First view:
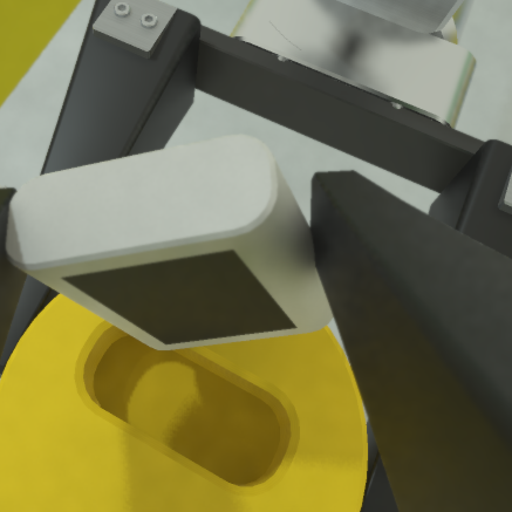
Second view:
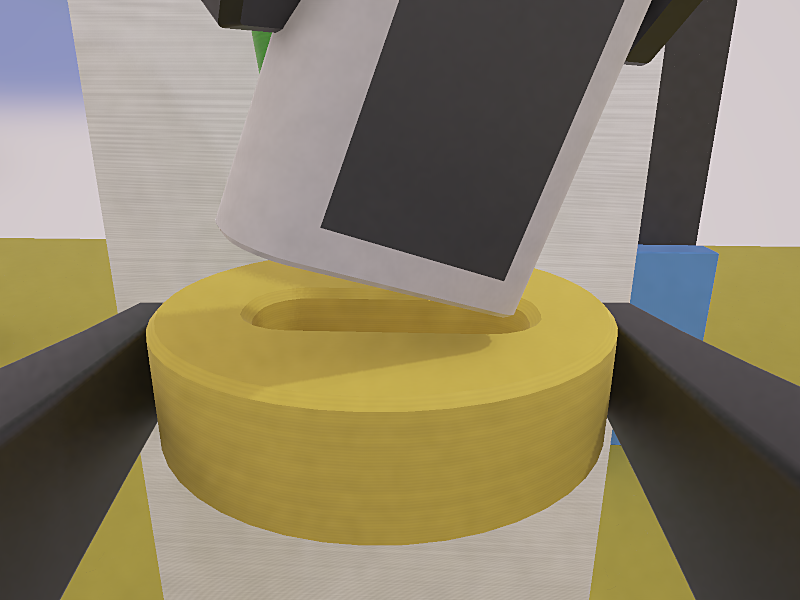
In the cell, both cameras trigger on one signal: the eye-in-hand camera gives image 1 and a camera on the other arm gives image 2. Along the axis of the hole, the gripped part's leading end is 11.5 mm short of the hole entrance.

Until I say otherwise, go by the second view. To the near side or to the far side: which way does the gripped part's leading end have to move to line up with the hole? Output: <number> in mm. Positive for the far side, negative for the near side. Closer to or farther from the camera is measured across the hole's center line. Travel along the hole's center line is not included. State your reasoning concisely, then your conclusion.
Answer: Leading end at (378, 274), hole at (390, 308)
Gap along the axis ≈ 11.5 mm
Pushed straight in, it lands at (379, 355)
Its miss has a component of 46.6 px to the near side
Scale that way ≈ 2.29 px/mm
Offset = 46.6 / 2.29 = 20.3 mm
Final answer: 20.3
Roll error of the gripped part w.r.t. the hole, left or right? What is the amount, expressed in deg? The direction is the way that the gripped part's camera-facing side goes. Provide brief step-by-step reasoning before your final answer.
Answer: Across its leading end, its midline runs from (223, 234) to (493, 303)
Matched to the hole, that would run from (228, 217) to (524, 329)
So it's rolled about 31° right
Final answer: 31° right
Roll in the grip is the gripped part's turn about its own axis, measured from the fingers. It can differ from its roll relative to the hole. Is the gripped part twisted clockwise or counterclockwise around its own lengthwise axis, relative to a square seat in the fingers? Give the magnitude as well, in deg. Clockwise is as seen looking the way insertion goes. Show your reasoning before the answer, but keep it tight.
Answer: Across its leading end, its midline runs from (223, 234) to (493, 303)
Square in the fingers, that would run from (224, 235) to (491, 302)
So it's rolled about 1° clockwise
Final answer: 1° clockwise
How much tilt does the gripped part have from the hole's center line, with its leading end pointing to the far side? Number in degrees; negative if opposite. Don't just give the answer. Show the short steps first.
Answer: If it were straight, the gripped part would be seen about 75° from end-on
It's seen about 80° from end-on
Its tail end leans 80 - 75 = 5° to the far side, so its leading end points to the near side
Final answer: -5
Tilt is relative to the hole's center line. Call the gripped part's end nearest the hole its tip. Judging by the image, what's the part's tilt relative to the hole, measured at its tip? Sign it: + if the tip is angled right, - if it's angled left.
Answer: -21°
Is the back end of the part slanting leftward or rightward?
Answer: It slants rightward.
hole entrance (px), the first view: (185, 399)
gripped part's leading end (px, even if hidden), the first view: (234, 304)
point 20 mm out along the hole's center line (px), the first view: (186, 390)
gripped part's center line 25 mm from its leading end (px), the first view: (194, 264)
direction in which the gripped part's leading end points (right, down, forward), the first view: [0.33, 0.46, 0.82]
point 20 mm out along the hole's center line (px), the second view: (390, 190)
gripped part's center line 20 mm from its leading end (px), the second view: (434, 125)
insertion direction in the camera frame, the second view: [0.00, 0.95, 0.31]
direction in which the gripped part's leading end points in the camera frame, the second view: [-0.35, 0.91, 0.21]
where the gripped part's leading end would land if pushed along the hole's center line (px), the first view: (231, 315)
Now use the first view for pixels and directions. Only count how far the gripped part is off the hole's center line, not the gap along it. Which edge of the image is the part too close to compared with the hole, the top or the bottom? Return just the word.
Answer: top
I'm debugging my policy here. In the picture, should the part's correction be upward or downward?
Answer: Downward
